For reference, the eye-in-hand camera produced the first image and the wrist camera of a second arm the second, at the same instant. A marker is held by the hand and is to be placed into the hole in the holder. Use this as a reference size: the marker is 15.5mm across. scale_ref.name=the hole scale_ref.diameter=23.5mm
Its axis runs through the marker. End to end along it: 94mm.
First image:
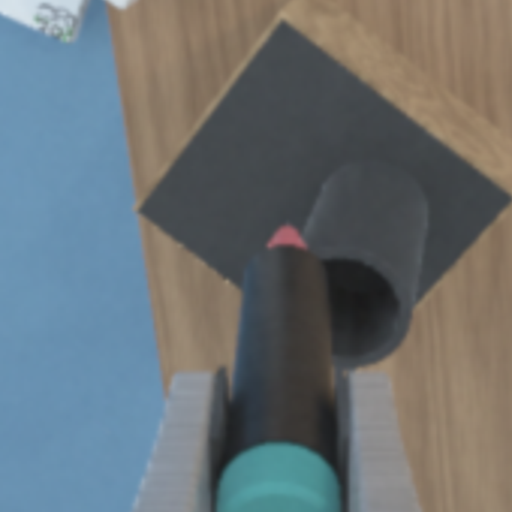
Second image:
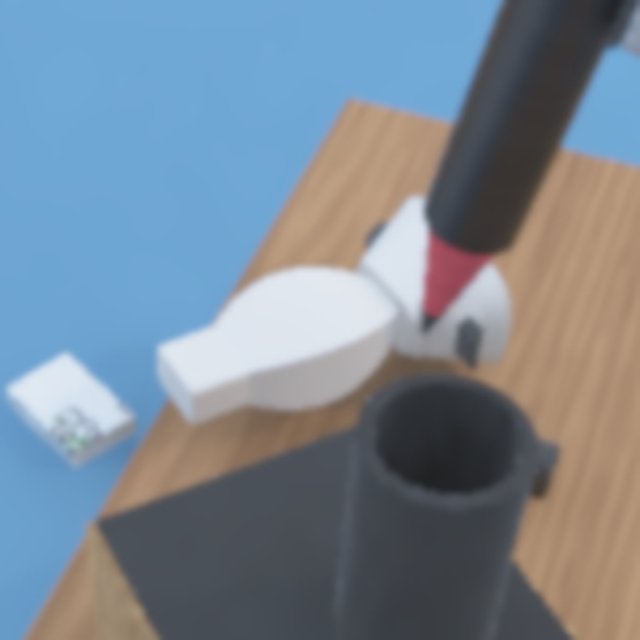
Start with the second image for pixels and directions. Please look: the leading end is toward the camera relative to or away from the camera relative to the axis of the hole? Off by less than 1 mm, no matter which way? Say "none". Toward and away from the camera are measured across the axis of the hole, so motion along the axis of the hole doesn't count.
away
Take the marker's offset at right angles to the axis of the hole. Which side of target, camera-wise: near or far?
Far.
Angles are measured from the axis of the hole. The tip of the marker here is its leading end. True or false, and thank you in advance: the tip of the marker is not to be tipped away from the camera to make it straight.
True
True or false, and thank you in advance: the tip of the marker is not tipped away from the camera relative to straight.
False
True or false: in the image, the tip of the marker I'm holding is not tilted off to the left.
False
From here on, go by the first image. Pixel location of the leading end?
[287, 224]
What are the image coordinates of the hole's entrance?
[343, 309]
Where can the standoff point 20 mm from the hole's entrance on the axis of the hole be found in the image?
[329, 358]
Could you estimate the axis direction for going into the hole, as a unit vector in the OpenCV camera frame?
[0.18, -0.28, 0.94]
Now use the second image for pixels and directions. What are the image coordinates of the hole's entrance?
[446, 436]
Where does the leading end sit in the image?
[423, 331]
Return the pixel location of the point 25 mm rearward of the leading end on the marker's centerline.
[469, 224]
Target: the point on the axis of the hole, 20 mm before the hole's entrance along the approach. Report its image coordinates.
[463, 344]
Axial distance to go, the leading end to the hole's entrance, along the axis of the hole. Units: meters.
0.0013 m
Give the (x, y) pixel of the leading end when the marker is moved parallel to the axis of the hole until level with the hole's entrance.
[423, 336]
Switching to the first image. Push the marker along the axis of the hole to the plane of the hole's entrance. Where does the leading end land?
[288, 222]
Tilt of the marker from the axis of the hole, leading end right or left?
left
